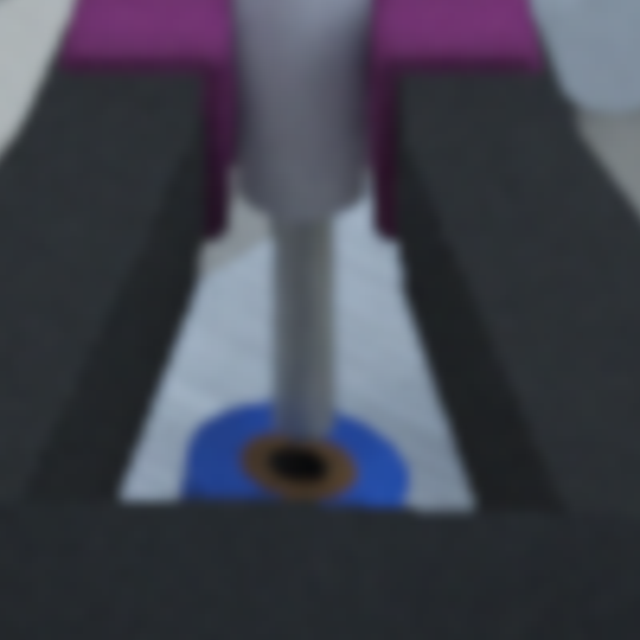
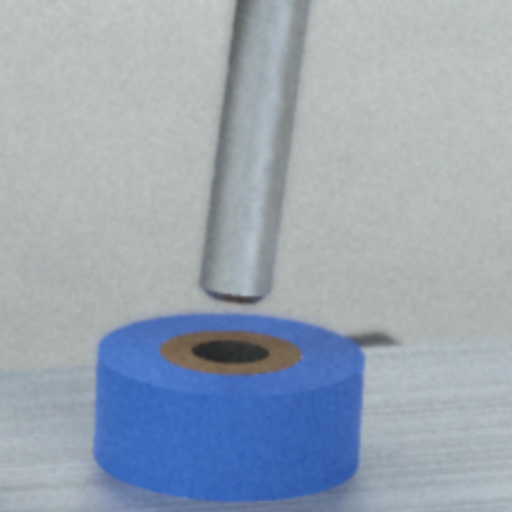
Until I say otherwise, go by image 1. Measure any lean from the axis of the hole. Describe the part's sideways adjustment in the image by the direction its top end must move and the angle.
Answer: Right, 9°
